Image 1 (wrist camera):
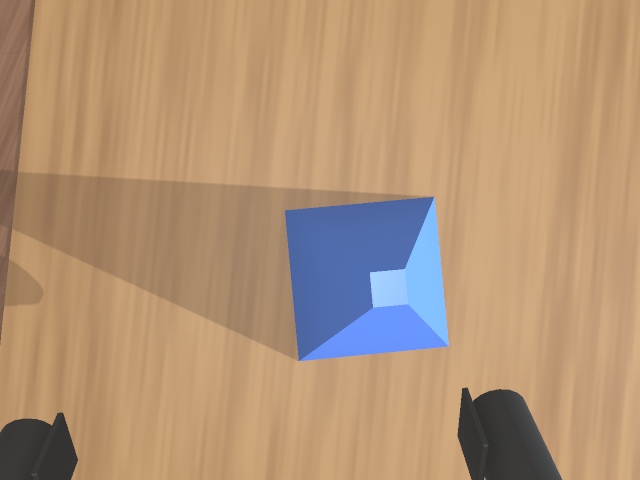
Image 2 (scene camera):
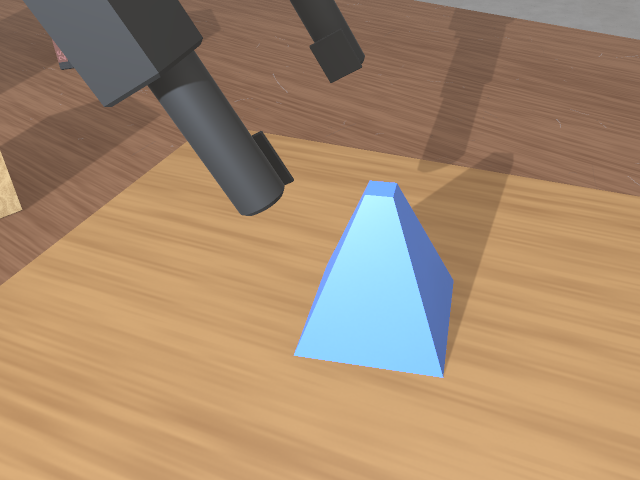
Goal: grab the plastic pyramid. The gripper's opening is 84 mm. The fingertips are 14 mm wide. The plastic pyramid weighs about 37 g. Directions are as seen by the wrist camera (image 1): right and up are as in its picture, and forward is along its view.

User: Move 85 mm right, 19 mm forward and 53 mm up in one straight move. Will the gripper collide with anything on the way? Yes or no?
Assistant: Yes

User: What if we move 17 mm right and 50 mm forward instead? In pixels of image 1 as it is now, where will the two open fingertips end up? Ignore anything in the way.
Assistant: (195, 383) and (478, 366)
